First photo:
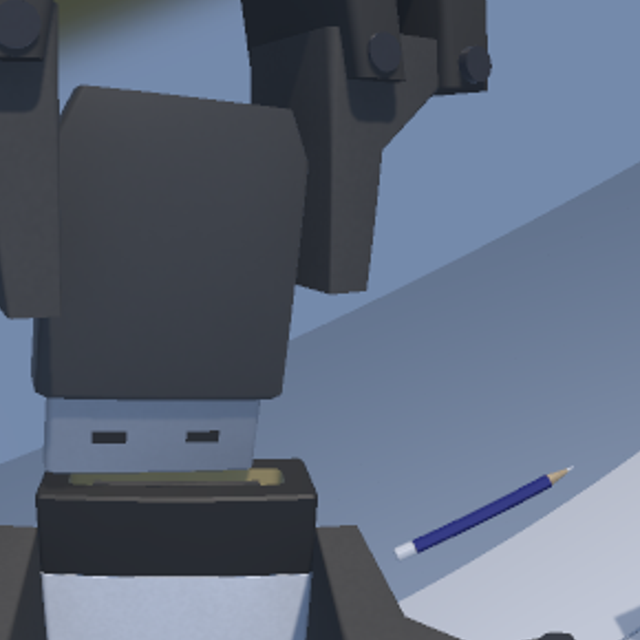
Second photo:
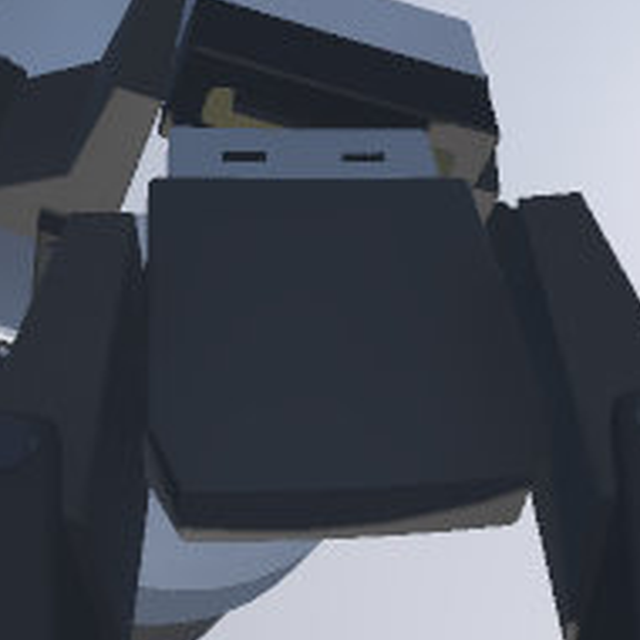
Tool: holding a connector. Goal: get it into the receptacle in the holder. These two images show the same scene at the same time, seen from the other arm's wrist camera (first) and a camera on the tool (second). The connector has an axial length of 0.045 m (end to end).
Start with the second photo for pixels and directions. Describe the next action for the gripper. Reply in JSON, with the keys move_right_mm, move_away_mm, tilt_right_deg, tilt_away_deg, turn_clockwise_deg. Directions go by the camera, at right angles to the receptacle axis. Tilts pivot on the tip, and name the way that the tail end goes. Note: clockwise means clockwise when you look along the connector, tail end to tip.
{"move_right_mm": 3.3, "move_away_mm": 0.7, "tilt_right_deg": -5, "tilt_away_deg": -2, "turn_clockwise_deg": 15}
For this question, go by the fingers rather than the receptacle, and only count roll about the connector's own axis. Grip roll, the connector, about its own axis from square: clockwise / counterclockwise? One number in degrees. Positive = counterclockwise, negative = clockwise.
-6.9
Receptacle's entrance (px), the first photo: (176, 477)
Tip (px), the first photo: (149, 466)
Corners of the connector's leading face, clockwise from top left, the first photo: (42, 459), (242, 456), (253, 470), (45, 473)
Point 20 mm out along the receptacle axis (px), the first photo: (176, 323)
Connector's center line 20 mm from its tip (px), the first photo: (163, 310)
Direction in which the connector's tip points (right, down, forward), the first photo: [-0.09, 0.99, 0.08]
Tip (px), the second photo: (297, 144)
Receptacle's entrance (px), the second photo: (330, 139)
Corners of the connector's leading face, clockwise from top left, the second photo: (168, 124), (427, 127), (422, 160), (167, 158)
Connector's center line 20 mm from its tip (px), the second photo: (319, 282)
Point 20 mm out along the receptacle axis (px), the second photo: (337, 269)
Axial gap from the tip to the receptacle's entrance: 0.2 cm
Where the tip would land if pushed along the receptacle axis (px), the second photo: (297, 134)
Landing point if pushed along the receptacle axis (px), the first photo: (149, 479)
